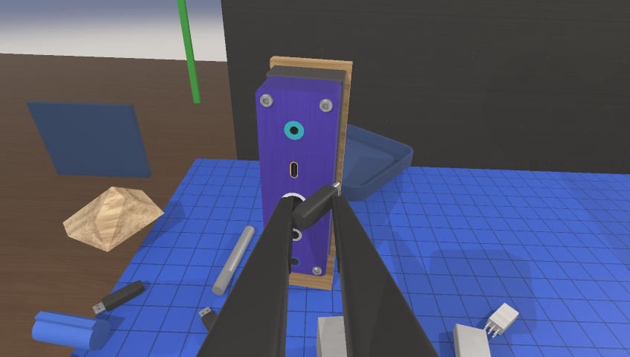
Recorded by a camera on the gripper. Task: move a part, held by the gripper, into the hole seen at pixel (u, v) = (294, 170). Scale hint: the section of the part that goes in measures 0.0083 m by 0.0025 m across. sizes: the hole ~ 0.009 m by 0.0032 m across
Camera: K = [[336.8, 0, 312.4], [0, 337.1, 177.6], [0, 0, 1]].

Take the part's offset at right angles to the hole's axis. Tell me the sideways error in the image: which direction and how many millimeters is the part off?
Right, 24.7 mm

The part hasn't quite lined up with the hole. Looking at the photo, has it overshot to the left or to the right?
It has overshot to the right.

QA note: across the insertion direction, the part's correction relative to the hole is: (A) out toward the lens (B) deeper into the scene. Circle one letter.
A

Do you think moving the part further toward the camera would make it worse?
No

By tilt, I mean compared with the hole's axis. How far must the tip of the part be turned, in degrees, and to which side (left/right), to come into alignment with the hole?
25 degrees, left

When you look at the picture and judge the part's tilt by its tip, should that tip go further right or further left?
The tip should go further left.

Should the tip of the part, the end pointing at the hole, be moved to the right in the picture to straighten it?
No
